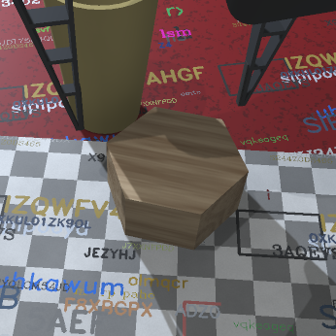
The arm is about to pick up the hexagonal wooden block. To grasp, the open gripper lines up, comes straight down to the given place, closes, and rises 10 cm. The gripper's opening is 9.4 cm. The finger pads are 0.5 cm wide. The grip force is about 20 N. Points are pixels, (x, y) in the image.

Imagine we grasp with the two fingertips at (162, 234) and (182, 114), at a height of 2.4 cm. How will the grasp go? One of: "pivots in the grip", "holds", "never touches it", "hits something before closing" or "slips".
holds
